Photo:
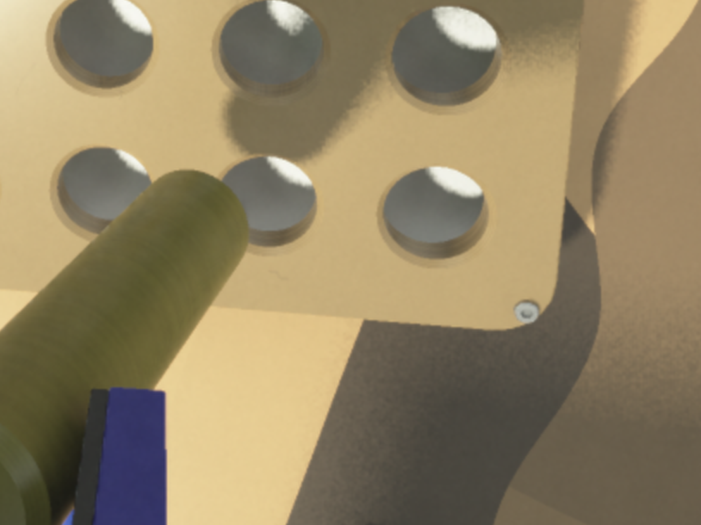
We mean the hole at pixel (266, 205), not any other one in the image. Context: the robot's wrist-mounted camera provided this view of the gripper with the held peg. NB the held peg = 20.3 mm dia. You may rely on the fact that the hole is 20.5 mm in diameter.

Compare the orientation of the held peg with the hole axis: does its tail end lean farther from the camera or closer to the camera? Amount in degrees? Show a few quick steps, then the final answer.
Leading end at (196, 221)
50 mm back along its center line: (90, 347)
If it were straight, that would be at (167, 406)
The difference has a component of 39.2 px closer to the camera
At about 6.28 px/mm, that's 39.2 / 6.28 = 6.2 mm
Its tail end leans asin(6.2 / 50) = 7° that way, so its leading end points farther from the camera
=> closer, 7°

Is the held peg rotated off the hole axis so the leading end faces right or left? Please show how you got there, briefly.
Leading end at (196, 221)
50 mm back along its center line: (90, 347)
If it were straight, that would be at (167, 406)
The difference has a component of 82.5 px left
At about 7.32 px/mm, that's 82.5 / 7.32 = 11.3 mm
Its tail end leans asin(11.3 / 50) = 13° that way, so its leading end points right
=> right

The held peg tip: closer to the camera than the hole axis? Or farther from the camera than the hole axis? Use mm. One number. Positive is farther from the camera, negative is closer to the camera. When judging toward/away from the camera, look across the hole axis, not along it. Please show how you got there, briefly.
Leading end at (196, 221), hole at (266, 205)
Gap along the axis ≈ 31.7 mm
Pushed straight in, it lands at (208, 143)
Its miss has a component of 54.7 px closer to the camera
Scale that way ≈ 4.45 px/mm
Offset = 54.7 / 4.45 = 12.3 mm
=> -12.3
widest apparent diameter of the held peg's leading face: 94 px
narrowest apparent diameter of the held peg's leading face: 82 px
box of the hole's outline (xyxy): [216, 159, 317, 250]
